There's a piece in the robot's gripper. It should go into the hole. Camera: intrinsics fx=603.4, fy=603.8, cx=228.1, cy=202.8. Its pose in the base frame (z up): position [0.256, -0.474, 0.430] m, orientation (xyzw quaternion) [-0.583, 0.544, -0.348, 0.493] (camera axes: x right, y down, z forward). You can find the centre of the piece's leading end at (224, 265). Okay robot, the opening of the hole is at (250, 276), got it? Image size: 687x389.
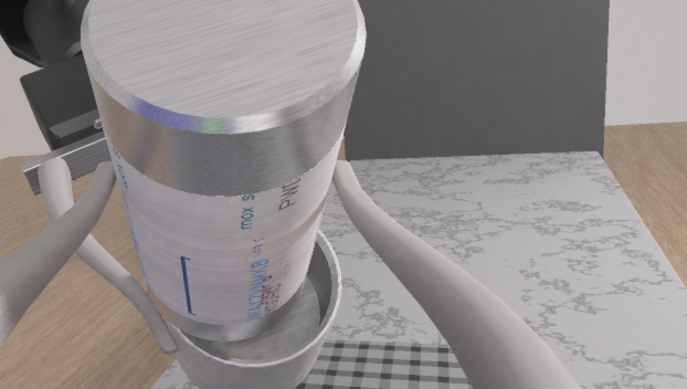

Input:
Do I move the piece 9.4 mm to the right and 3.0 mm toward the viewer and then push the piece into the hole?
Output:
Yes. It's already straight, so go ahead.

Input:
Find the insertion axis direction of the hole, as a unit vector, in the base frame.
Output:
[0.66, 0.21, -0.72]

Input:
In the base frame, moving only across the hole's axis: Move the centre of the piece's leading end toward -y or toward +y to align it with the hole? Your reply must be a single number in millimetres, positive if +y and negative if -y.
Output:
-9.1

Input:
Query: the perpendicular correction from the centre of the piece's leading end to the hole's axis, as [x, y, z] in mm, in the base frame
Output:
[-0.9, -9.1, -3.6]

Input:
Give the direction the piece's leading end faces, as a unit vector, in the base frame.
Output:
[0.64, 0.21, -0.74]
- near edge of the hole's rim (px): (248, 358)
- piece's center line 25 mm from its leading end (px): (224, 230)
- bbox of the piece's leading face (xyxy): [149, 202, 299, 337]
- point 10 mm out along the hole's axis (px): (251, 265)
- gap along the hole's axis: 2.4 mm
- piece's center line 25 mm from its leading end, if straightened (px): (224, 232)
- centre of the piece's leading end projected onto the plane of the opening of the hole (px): (224, 268)
